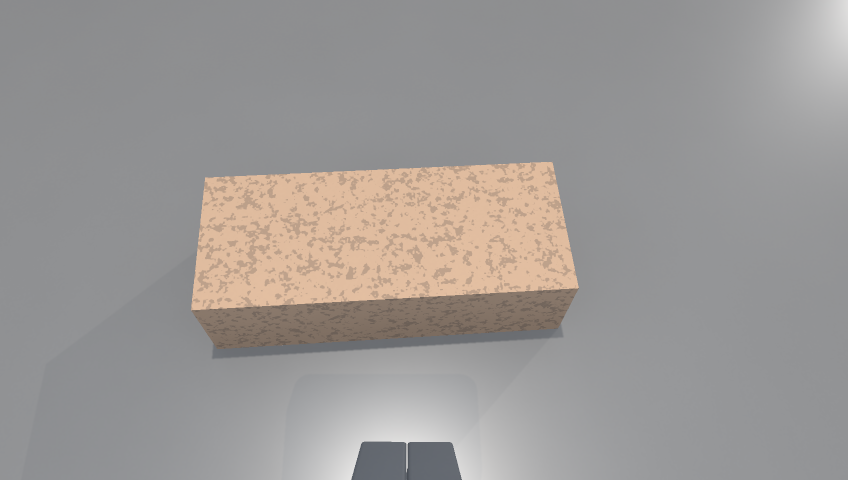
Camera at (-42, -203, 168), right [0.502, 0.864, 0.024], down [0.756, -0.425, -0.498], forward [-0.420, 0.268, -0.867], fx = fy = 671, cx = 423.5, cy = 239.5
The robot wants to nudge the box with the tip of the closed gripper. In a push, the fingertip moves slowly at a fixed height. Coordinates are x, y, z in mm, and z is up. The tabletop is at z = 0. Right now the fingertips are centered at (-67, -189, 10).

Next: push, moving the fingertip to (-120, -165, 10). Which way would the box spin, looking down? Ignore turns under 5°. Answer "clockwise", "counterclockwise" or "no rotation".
no rotation

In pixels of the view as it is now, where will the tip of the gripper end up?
(385, 253)
